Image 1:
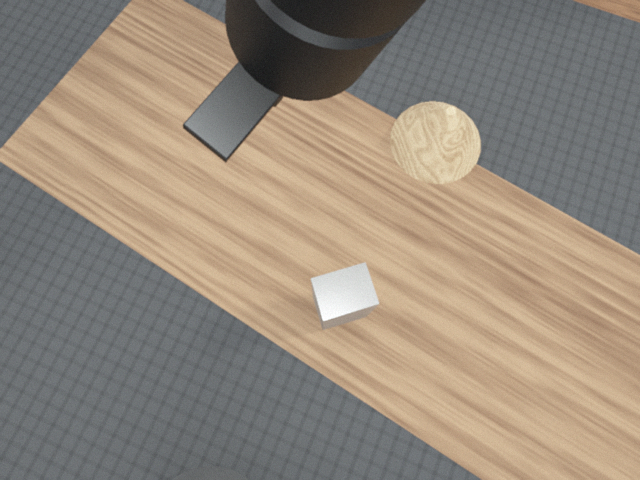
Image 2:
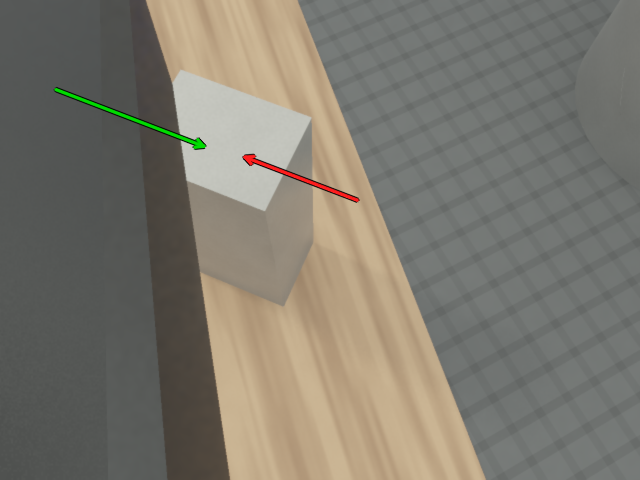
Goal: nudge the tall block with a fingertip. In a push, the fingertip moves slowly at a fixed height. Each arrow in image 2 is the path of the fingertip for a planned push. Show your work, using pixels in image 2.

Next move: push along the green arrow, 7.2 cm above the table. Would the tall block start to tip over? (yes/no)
Center of mass: [241, 209]
Path: [55, 89] to [203, 146]
The push is 7.2 cm up, and the edge of the base is 1.7 cm past the center of mass.
Tipping takes table friction over about 0.2, and most tables have more.
Answer: yes
